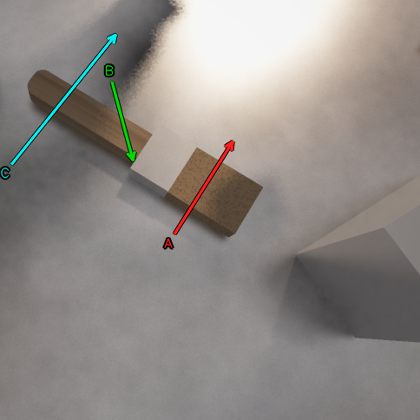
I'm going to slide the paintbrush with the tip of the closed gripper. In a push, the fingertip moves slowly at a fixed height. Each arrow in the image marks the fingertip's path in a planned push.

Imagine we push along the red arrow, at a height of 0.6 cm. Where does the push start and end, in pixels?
From [174, 233] to [232, 142]

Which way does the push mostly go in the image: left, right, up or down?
up

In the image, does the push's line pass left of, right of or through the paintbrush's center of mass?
Right of it

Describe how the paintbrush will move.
It slides, and turns counterclockwise by about 35° (seen from above).
